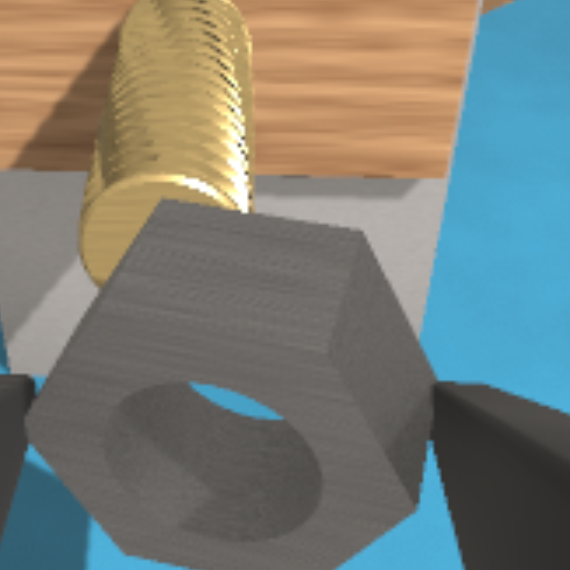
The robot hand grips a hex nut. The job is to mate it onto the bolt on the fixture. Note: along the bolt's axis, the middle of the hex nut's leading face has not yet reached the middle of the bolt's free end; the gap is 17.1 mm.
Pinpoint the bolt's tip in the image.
(165, 252)

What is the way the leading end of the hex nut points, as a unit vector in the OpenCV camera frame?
[0.24, -0.68, 0.69]

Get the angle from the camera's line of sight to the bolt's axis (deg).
36

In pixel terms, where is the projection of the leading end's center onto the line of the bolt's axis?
(156, 336)

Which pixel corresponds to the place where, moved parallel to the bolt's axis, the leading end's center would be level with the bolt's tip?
(255, 262)

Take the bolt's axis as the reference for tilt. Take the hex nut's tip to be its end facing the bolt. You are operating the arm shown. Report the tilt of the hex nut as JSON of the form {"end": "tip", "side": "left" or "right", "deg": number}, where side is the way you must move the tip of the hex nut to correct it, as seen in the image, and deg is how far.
{"end": "tip", "side": "left", "deg": 14}

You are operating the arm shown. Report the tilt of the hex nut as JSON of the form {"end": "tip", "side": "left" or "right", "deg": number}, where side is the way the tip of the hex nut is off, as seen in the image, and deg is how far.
{"end": "tip", "side": "right", "deg": 14}
